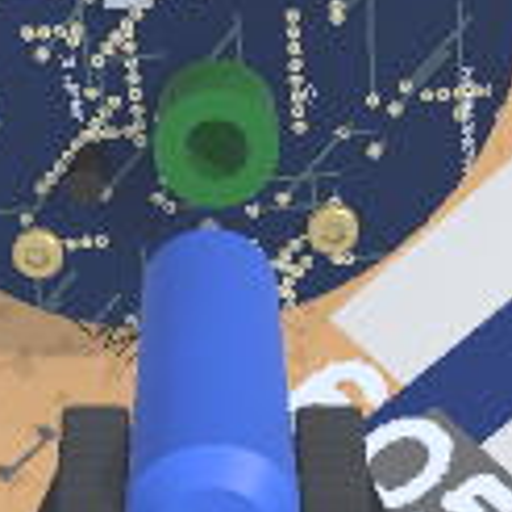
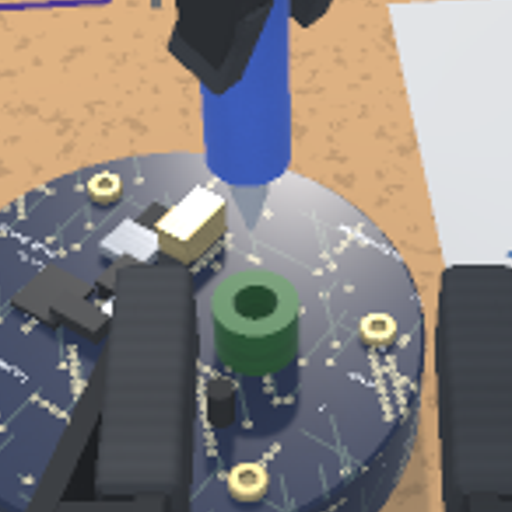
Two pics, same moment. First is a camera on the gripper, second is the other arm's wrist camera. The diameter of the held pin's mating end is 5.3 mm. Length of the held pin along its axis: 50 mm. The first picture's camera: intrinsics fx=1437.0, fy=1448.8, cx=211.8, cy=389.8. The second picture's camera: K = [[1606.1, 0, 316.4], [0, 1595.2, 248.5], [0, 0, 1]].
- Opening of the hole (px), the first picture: (216, 149)
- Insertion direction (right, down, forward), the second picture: [-0.01, 0.67, 0.74]
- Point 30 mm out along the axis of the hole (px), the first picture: (217, 279)
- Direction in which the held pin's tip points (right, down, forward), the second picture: [0.00, 0.68, 0.73]
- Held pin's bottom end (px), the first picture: (209, 221)
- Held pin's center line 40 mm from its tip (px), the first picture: (212, 451)
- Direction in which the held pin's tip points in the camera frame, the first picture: [-0.01, -0.51, 0.86]
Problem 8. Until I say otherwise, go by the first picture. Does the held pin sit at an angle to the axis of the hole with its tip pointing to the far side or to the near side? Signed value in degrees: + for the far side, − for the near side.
0.7
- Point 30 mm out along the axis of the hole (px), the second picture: (250, 162)
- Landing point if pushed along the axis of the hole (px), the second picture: (253, 306)
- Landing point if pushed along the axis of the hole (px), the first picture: (209, 152)
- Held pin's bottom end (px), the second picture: (251, 229)
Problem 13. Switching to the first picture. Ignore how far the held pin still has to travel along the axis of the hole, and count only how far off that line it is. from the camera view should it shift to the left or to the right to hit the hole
to the right
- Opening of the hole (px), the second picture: (255, 302)
